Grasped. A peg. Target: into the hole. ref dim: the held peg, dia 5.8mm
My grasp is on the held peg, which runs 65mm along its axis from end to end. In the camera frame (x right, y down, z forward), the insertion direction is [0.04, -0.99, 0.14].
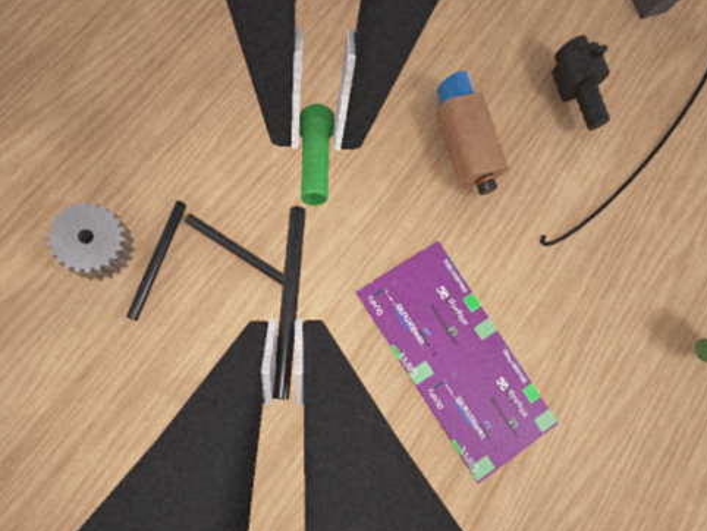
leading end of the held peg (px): (298, 209)
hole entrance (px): (314, 199)
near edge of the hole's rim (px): (314, 194)
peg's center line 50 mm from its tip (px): (284, 352)
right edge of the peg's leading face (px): (306, 209)
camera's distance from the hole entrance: 12.9 cm
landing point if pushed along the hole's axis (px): (298, 204)
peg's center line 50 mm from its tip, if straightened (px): (292, 352)
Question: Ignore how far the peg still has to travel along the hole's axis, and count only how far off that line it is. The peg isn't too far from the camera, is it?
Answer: Yes, it is.
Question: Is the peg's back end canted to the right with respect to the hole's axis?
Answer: no
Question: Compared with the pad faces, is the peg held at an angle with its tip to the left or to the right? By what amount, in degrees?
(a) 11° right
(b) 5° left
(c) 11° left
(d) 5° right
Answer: d
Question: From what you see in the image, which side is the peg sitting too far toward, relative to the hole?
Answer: The left
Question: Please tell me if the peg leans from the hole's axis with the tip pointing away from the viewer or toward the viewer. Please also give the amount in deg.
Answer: 0°
